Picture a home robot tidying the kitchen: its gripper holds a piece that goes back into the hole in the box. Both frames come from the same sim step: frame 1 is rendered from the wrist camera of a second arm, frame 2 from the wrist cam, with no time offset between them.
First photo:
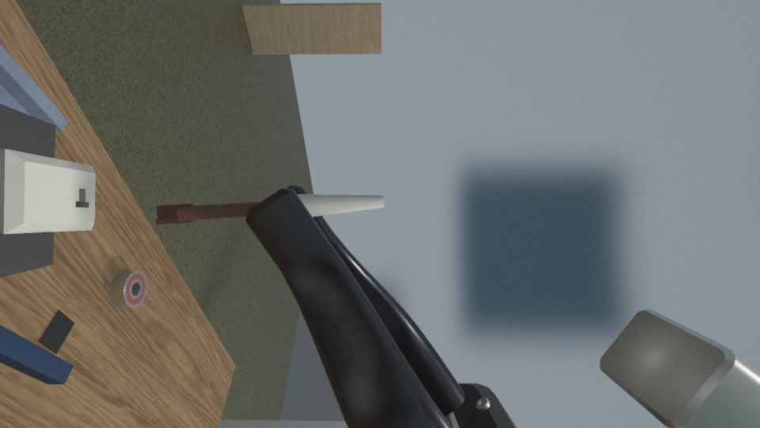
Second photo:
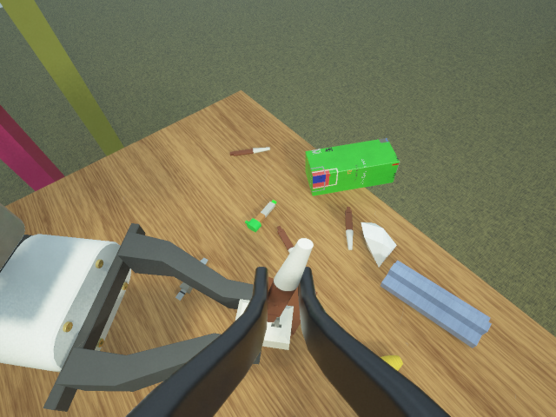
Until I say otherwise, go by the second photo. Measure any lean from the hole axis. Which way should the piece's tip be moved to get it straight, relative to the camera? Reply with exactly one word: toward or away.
away
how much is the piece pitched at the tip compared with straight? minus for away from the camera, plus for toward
+2°
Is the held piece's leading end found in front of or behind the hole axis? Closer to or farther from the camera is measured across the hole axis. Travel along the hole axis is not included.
In front
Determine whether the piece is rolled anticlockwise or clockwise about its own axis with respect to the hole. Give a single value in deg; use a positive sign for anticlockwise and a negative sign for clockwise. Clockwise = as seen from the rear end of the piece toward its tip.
6
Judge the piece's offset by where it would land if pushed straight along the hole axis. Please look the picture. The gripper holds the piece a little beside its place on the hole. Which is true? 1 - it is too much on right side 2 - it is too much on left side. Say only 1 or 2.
2
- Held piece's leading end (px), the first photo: (158, 214)
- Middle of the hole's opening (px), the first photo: (82, 197)
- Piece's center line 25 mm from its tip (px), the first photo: (256, 208)
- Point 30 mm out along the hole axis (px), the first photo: (196, 199)
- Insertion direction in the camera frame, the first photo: [-1.00, -0.01, -0.05]
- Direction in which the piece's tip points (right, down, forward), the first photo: [-0.97, 0.06, -0.24]
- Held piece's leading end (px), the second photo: (268, 316)
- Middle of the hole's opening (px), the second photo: (276, 321)
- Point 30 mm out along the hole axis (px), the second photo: (276, 301)
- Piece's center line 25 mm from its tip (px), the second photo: (280, 293)
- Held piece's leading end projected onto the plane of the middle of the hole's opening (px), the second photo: (269, 329)
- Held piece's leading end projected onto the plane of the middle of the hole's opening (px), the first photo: (74, 214)
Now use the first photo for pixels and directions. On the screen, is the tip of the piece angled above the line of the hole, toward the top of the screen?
No
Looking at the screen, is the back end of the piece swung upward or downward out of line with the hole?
upward
